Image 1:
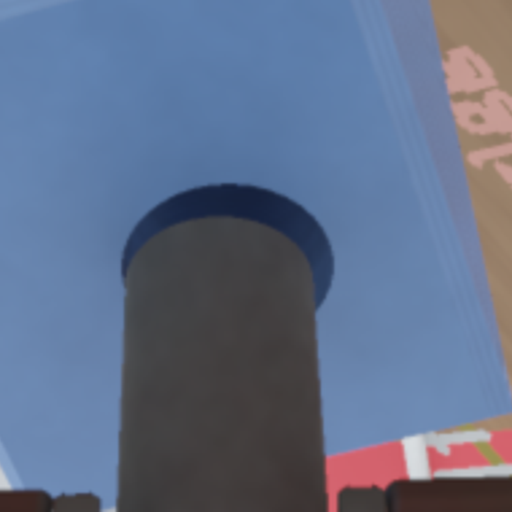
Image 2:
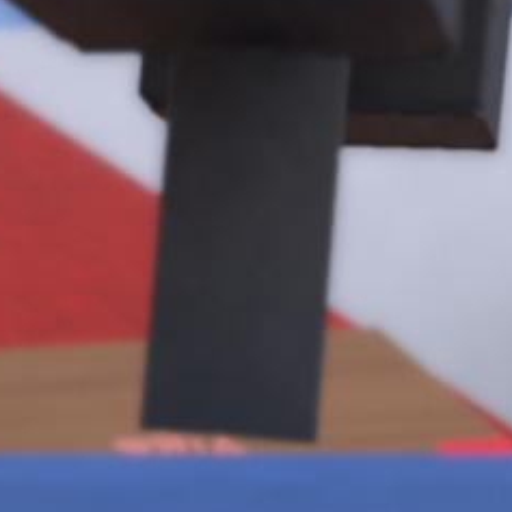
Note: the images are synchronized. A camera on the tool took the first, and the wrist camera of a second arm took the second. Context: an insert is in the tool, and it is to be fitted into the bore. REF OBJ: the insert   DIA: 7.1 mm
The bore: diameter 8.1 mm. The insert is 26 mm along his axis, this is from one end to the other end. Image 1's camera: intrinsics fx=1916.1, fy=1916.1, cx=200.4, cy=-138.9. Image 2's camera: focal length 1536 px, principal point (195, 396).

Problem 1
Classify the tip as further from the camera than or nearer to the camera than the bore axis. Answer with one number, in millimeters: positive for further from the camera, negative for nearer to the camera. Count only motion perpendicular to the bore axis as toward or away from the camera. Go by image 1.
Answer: 0.1
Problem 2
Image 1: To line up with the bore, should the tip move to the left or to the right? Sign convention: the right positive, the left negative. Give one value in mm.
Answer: 0.3
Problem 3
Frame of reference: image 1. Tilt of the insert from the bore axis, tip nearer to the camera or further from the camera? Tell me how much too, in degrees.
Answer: Nearer, 5 degrees
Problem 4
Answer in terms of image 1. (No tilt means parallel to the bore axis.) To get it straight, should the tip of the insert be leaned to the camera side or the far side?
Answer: Lean it 5° to the far side.
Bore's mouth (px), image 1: (227, 268)
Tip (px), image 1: (219, 285)
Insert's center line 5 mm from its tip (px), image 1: (220, 389)
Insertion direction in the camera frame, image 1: [-0.01, -0.48, 0.88]
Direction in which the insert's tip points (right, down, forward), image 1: [0.00, -0.55, 0.83]
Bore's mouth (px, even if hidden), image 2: (228, 459)
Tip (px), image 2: (227, 437)
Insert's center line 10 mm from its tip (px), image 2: (249, 184)
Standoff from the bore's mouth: 0.8 mm
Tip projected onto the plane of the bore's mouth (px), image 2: (227, 459)
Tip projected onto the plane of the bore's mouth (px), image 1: (218, 270)
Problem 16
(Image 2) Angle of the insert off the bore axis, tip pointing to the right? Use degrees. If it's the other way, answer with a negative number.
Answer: -5
